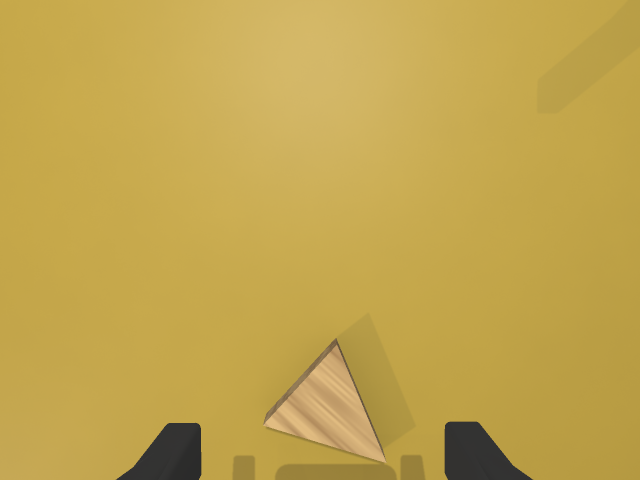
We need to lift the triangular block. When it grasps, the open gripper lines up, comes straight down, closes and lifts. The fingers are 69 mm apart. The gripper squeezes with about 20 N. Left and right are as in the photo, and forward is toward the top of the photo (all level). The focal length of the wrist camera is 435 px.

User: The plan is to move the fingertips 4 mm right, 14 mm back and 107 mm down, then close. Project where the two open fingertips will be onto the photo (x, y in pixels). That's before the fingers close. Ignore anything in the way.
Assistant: (264, 371) and (394, 370)

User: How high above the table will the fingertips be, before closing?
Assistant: 9 mm

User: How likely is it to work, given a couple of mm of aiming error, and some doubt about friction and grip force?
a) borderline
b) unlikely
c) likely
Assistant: a
